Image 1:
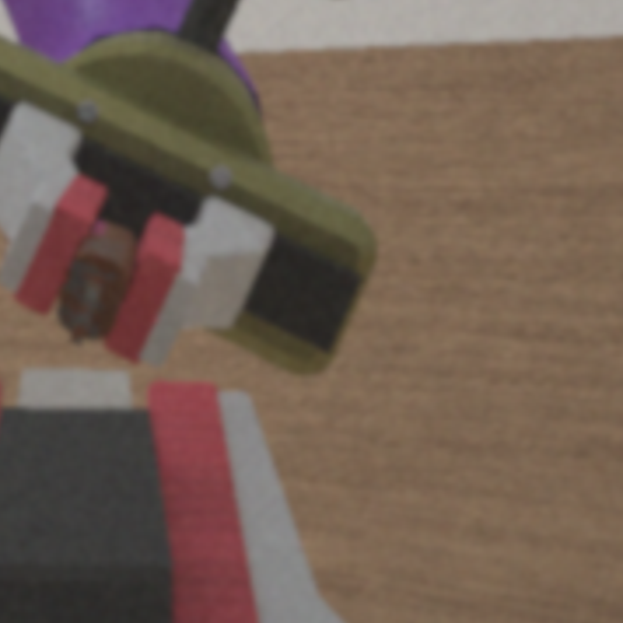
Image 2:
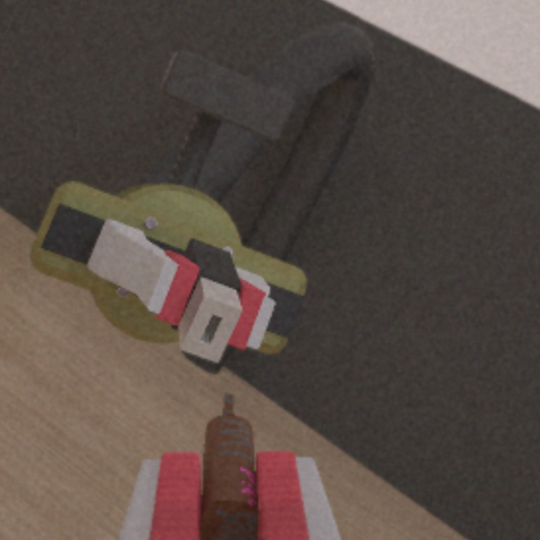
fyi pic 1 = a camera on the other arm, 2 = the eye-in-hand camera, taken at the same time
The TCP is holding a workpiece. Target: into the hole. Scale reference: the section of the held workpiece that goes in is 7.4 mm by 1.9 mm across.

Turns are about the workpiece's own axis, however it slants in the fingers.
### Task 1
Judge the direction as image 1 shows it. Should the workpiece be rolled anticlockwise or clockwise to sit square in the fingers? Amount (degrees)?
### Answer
clockwise, 6 deg
